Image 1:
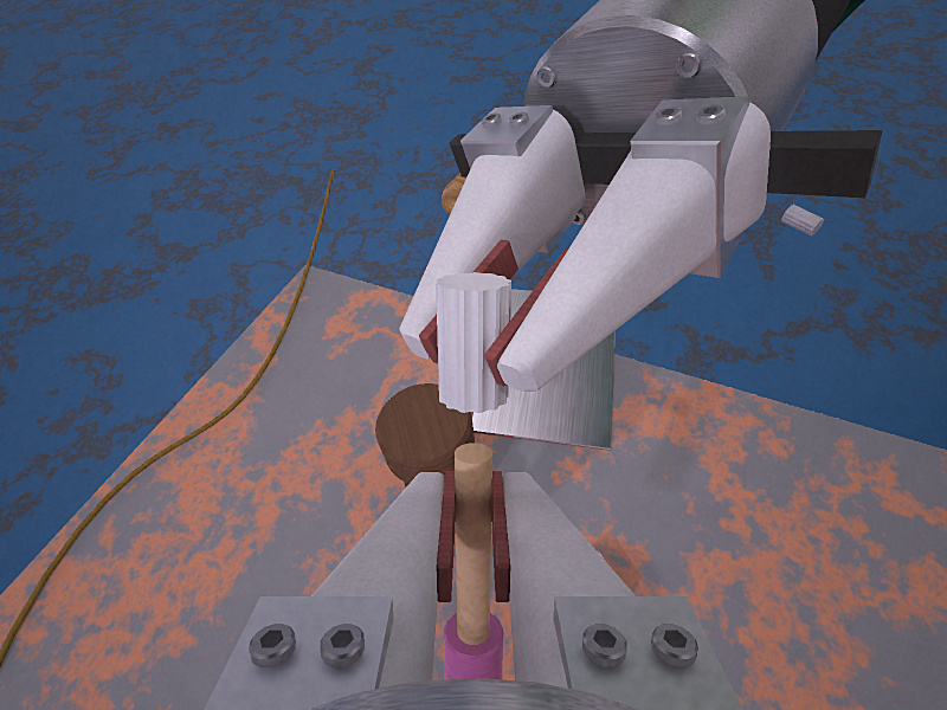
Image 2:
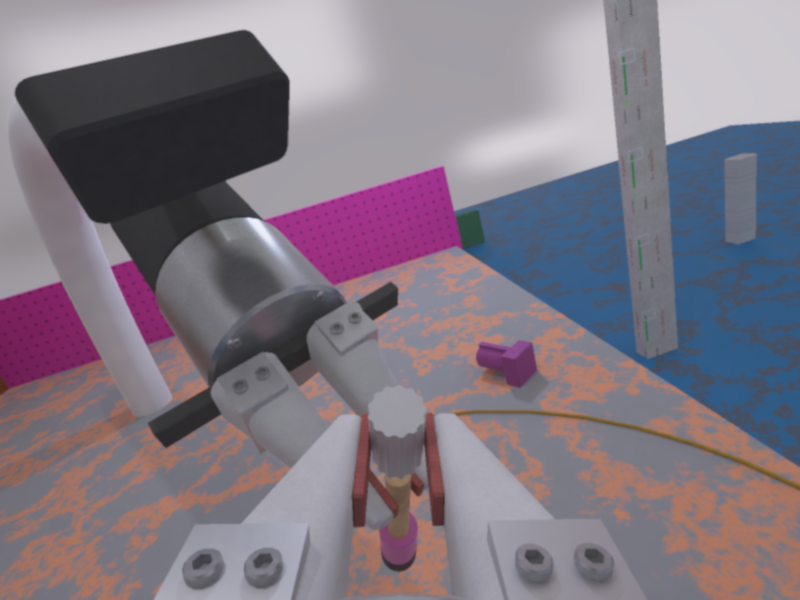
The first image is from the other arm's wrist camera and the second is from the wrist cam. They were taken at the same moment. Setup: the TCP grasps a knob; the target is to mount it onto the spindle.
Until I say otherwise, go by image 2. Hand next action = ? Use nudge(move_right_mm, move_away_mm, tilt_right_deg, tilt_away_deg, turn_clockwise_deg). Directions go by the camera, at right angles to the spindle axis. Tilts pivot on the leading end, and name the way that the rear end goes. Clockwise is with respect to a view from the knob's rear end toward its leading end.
nudge(0.0, 0.0, 0, 0, 0)
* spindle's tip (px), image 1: (473, 453)
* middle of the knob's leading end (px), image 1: (473, 396)
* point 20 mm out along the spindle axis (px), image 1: (473, 365)
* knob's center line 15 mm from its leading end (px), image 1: (473, 326)
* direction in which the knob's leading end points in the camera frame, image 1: [0.00, 0.93, 0.37]
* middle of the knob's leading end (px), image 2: (397, 453)
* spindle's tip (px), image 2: (397, 473)
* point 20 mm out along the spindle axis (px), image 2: (397, 442)
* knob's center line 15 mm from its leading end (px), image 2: (397, 427)
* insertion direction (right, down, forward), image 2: [0.00, 0.69, 0.73]
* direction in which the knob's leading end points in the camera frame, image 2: [0.00, 0.69, 0.73]
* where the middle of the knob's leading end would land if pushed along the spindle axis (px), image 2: (397, 473)
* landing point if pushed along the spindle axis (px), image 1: (473, 453)
